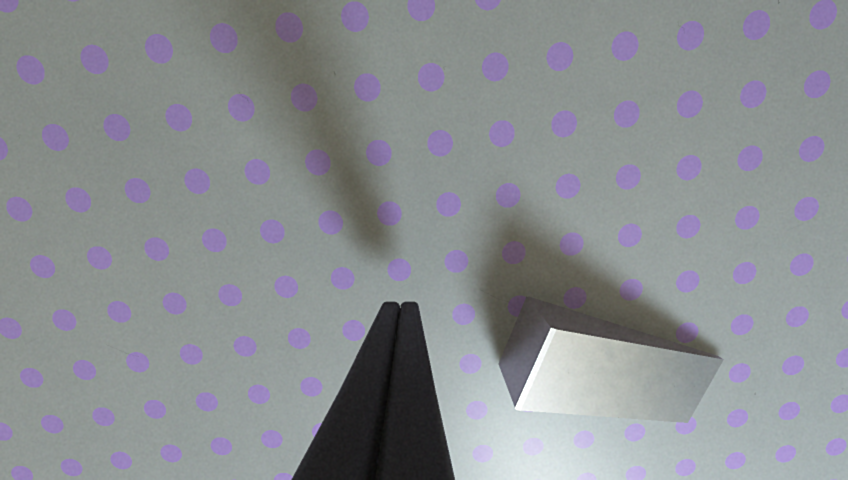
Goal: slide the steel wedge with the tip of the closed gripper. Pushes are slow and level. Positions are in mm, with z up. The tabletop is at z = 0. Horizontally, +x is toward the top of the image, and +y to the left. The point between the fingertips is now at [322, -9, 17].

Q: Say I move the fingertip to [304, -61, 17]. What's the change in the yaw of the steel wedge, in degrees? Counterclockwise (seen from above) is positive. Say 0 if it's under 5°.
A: 0

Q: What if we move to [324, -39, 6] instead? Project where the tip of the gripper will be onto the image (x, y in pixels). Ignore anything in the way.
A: [473, 297]

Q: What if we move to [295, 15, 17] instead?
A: [341, 377]
